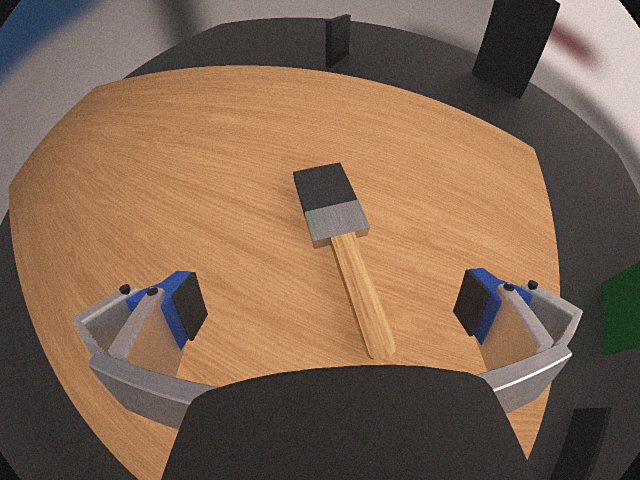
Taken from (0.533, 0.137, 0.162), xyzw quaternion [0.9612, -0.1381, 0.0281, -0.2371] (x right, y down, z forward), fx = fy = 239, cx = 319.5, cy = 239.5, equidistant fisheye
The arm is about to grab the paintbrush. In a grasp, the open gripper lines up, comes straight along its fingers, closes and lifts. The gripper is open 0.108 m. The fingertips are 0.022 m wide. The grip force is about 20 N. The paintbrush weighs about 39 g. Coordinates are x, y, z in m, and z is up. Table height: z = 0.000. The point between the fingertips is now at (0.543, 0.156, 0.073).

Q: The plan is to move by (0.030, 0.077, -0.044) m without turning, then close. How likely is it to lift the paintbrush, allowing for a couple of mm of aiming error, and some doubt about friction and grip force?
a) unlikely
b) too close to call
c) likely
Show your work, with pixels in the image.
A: Open fingertips: (262, 198) and (410, 198)
Their height above the table: 0.029 m
Way in: clear.
Between the pads: nothing. They close 0.011 m to the side of it.
Answer: a
